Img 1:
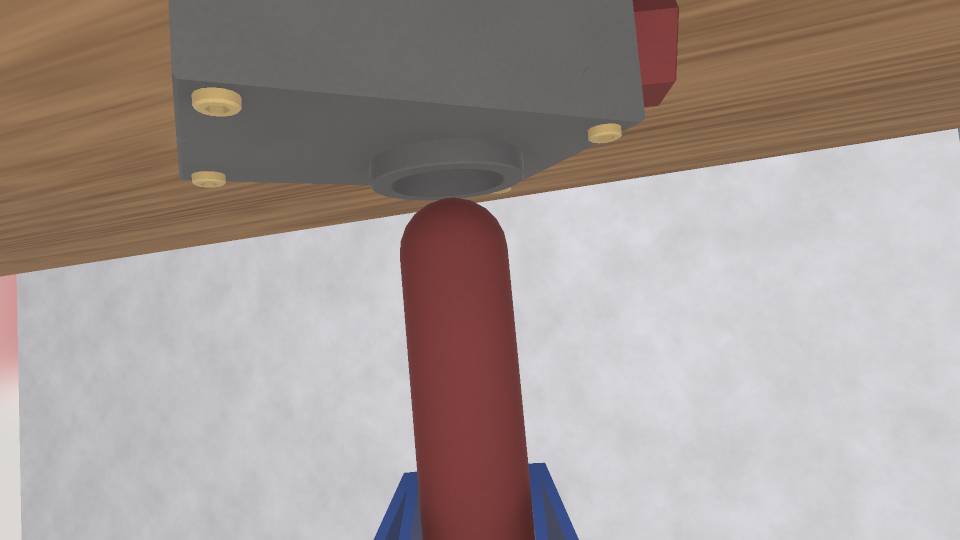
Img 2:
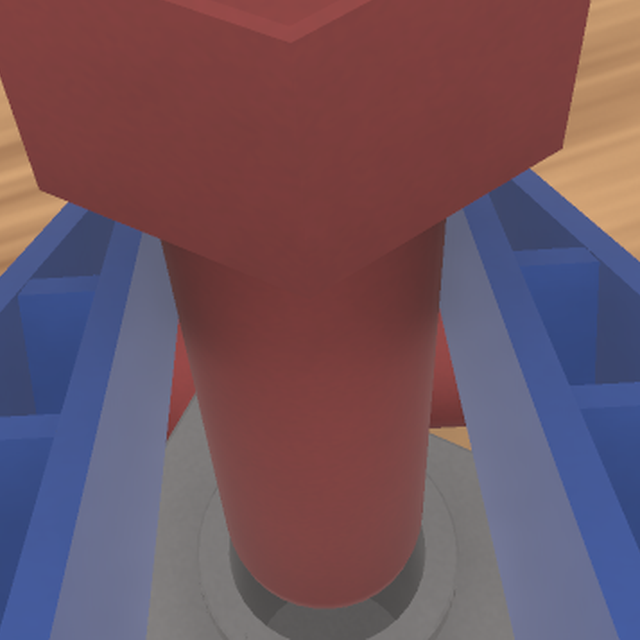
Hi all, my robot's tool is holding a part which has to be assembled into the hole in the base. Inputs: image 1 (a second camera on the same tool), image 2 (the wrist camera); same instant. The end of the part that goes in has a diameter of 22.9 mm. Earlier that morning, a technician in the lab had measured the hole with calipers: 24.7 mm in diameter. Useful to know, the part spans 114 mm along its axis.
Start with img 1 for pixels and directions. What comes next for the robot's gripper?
It's lined up and straight, so slide it straight in.
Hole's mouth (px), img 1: (448, 184)
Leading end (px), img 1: (449, 200)
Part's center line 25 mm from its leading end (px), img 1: (459, 316)
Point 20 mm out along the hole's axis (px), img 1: (455, 276)
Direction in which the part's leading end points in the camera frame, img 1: [-0.09, -0.99, 0.08]
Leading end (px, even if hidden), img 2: (326, 541)
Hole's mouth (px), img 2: (326, 547)
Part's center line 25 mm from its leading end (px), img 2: (319, 456)
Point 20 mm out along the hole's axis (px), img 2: (323, 483)
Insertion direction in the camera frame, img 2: [0.07, 0.58, 0.81]
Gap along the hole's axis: 3.6 mm
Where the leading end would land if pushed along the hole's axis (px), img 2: (326, 552)
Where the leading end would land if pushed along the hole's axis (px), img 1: (448, 183)
